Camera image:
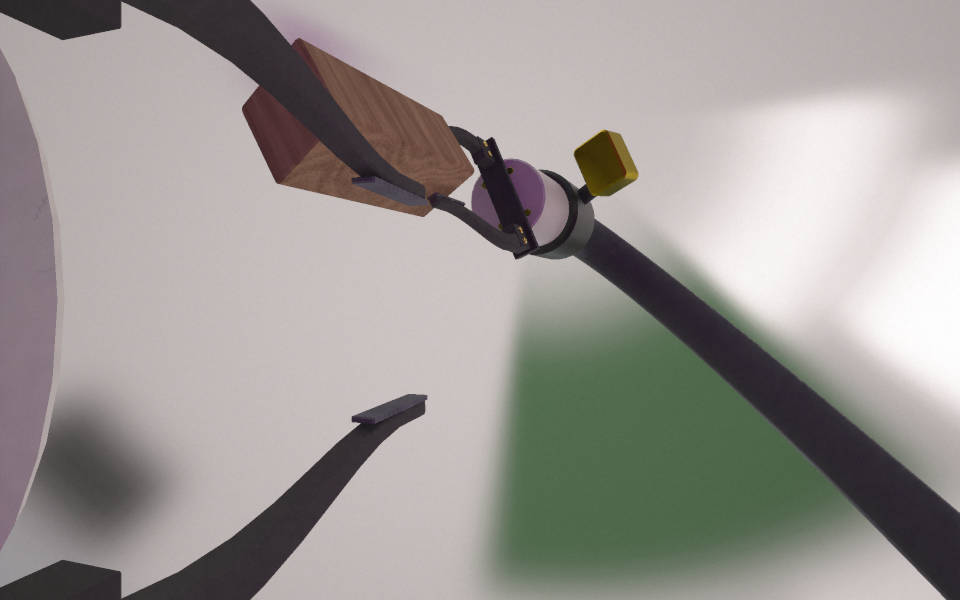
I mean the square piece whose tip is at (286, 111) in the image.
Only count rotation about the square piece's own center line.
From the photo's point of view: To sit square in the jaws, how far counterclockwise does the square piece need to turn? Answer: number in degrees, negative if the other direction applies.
-10
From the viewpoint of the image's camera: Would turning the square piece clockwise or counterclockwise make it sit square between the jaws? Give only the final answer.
Clockwise
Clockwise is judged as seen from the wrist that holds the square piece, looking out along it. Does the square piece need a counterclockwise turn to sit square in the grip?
Yes
